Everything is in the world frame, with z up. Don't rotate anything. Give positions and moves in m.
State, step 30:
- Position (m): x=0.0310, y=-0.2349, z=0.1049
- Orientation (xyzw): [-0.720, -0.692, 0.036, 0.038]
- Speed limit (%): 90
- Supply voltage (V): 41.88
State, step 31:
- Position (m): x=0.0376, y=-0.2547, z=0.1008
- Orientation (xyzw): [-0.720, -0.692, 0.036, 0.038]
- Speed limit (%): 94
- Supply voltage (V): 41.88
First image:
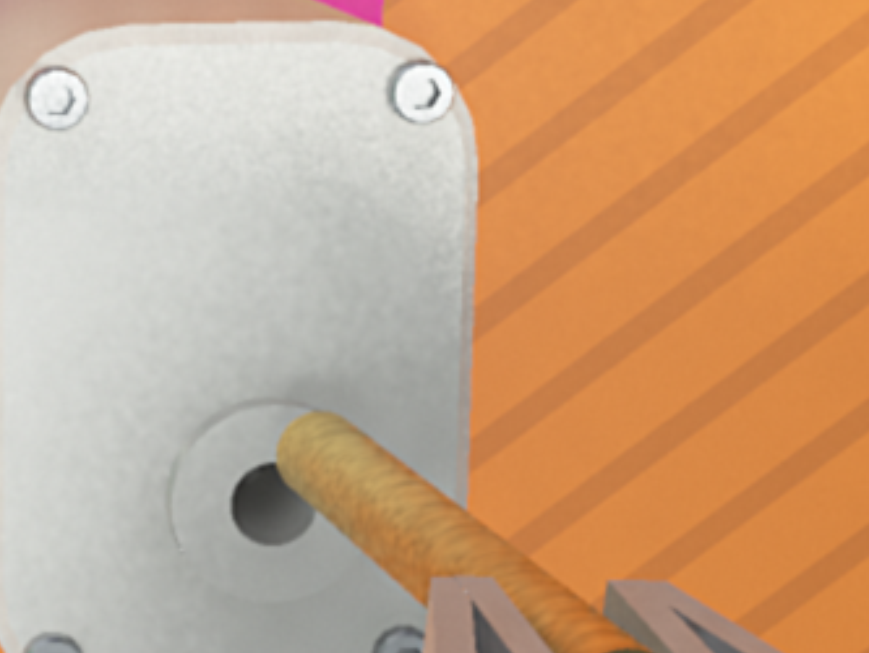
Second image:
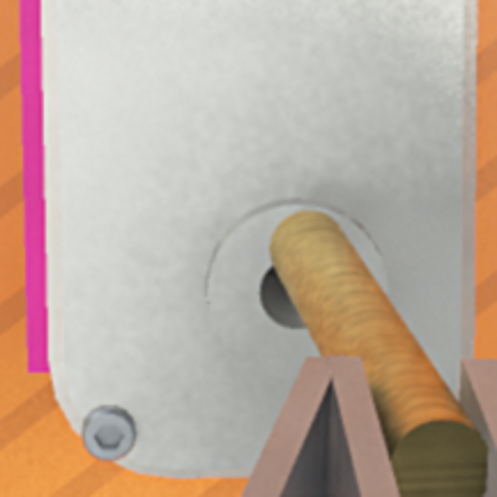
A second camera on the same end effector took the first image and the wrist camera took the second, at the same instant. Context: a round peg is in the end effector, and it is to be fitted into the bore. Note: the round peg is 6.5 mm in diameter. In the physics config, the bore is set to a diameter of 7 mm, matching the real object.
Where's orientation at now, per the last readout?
[-0.720, -0.692, 0.036, 0.038]
